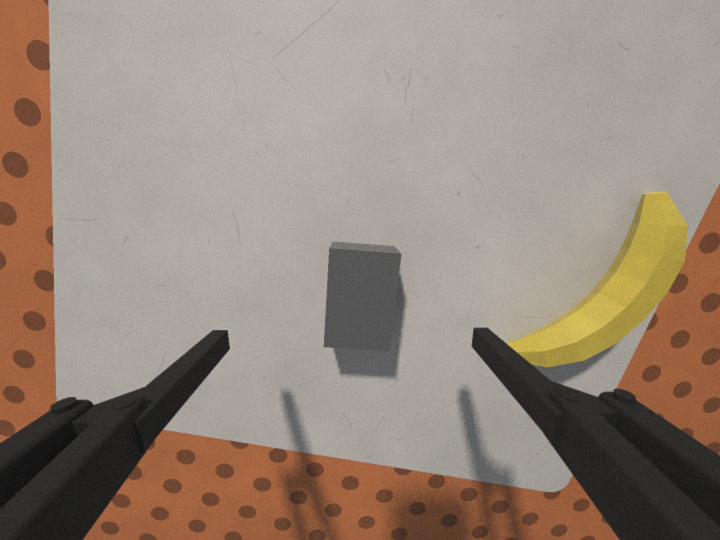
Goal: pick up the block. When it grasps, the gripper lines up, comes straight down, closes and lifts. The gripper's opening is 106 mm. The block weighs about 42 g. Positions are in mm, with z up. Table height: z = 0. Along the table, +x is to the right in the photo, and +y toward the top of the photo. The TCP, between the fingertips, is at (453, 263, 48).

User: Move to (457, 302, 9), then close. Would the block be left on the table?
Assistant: Yes

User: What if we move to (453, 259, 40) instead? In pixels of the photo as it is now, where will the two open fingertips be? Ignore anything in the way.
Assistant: (237, 339) and (464, 336)

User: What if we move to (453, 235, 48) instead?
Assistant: (235, 397) and (466, 394)

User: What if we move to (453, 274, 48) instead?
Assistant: (226, 315) and (474, 313)

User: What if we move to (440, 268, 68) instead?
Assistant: (166, 354) and (460, 350)

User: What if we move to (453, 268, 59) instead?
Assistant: (215, 342) and (484, 339)
